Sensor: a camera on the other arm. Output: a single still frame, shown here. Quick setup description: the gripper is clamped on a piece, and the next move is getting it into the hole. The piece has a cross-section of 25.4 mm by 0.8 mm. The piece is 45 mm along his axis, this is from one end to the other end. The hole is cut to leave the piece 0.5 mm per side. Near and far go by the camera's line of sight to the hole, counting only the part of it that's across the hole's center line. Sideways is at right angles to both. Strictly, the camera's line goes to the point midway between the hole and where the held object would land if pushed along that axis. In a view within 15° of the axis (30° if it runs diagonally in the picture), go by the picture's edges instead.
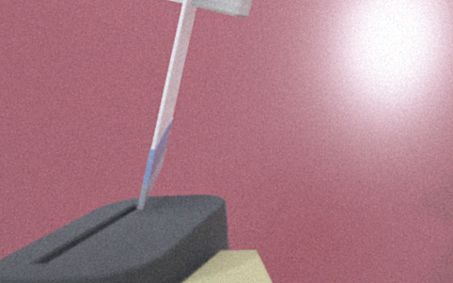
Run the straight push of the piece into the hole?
No. Swing the piece's tail end 15° left and 9° to the far side, pivoting on its leading end. Twist it 17° clockwise, as seen from its tail end. Move the piece 8.7 mm left and 18.0 mm to the near side. Then push it straight in.
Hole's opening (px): (96, 228)
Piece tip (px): (151, 184)
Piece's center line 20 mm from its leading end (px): (174, 77)
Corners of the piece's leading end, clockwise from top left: (158, 164), (162, 165), (142, 208), (137, 208)
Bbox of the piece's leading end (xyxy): [137, 164, 162, 208]
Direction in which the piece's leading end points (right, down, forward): [-0.24, 0.97, 0.08]
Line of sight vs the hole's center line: 75°
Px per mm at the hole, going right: 7.6
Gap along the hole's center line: 1.9 mm
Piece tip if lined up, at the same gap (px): (95, 216)
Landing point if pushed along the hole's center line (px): (152, 194)
